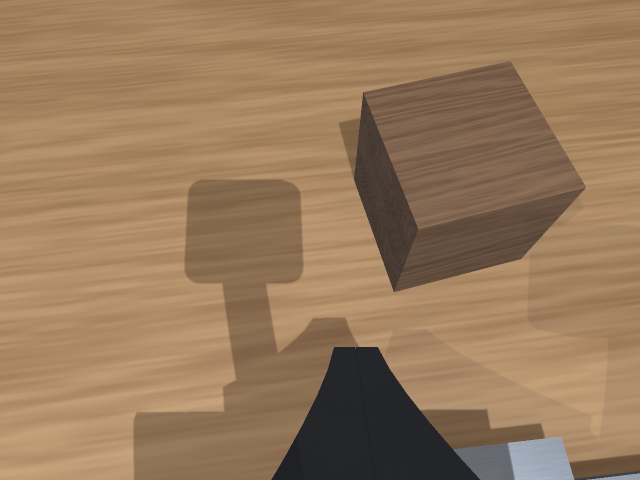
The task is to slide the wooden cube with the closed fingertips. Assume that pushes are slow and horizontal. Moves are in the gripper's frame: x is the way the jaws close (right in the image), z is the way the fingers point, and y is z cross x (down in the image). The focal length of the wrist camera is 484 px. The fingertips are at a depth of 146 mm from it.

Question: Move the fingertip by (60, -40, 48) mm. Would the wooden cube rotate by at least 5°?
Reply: Yes

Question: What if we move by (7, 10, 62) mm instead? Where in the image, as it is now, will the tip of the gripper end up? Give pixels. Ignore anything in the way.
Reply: (359, 287)

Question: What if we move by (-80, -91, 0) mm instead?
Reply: (5, 38)

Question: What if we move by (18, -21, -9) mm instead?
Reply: (426, 317)

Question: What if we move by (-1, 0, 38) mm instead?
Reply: (345, 296)

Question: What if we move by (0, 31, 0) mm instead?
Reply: (353, 439)

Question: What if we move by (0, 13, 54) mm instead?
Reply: (345, 304)
